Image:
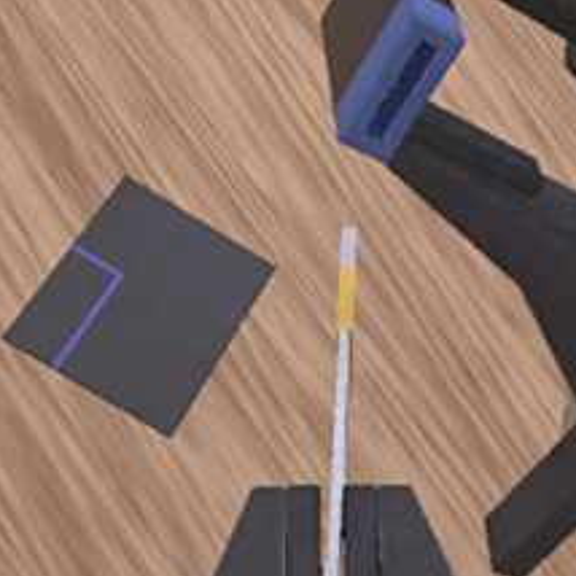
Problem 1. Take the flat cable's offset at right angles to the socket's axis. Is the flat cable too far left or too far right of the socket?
left
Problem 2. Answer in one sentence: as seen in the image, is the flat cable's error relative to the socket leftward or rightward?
Its error is leftward.
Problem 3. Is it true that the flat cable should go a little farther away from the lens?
No
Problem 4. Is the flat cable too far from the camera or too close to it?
Too far from the camera, by 5.4 mm.
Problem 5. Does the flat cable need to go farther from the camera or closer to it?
Closer to the camera, by 5.4 mm.
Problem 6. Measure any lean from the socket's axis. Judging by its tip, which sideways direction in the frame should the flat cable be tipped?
Left
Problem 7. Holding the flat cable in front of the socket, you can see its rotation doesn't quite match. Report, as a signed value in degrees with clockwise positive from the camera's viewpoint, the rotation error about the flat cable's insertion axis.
-30 degrees
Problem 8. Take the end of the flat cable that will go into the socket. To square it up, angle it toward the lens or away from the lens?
Away from the lens
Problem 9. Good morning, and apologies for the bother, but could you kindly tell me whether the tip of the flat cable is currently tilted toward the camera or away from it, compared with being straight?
Toward
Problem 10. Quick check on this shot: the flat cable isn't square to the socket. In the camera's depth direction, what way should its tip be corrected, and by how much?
Away from the camera, 10°
